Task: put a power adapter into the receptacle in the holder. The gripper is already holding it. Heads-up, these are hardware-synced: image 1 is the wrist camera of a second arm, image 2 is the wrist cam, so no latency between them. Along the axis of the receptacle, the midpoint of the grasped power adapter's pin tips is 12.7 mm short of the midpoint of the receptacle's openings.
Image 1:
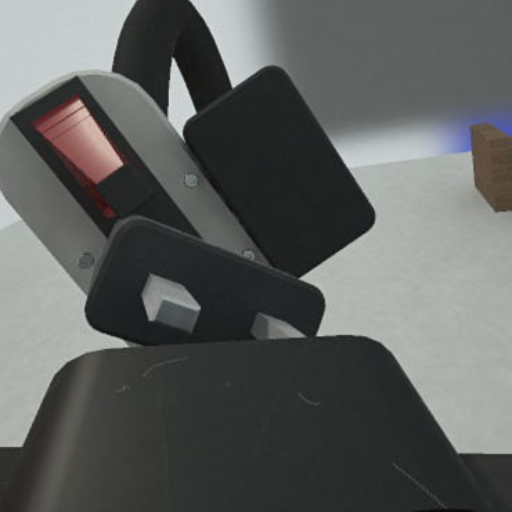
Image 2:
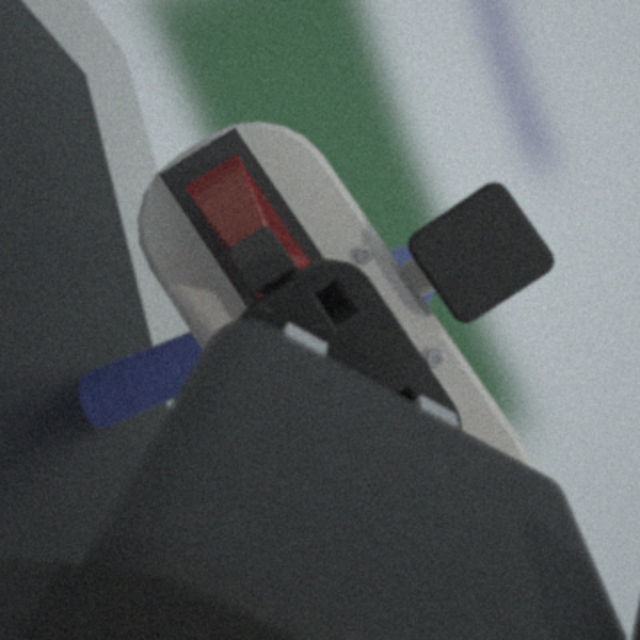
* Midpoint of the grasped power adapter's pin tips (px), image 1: [245, 338]
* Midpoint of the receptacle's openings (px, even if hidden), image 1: [247, 389]
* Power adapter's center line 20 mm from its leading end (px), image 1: [213, 305]
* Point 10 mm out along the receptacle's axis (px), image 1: [239, 335]
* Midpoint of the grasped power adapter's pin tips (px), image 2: [367, 378]
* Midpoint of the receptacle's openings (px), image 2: [372, 357]
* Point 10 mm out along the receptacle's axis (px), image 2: [382, 369]
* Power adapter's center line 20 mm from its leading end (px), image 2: [364, 480]
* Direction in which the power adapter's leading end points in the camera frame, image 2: [0.01, -0.27, 0.96]
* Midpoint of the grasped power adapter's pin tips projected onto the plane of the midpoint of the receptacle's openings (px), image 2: [356, 360]
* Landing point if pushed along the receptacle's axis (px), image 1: [256, 407]
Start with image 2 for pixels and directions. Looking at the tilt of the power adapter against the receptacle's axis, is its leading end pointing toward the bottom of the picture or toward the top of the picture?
Up
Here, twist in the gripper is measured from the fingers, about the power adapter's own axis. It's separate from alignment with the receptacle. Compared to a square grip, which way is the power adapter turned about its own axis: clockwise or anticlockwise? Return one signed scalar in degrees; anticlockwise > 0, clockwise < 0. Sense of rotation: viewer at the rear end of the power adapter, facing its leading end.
-29.9
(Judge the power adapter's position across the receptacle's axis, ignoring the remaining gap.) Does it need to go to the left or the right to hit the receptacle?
right
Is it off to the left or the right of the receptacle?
left
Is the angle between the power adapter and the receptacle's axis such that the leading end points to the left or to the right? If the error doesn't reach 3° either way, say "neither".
Right
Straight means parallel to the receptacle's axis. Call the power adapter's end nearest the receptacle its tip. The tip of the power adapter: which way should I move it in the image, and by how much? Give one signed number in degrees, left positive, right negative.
8.7°
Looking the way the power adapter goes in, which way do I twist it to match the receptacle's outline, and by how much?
Clockwise, 25.6°
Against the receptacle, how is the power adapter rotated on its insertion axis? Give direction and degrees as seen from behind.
Anticlockwise 25.6°
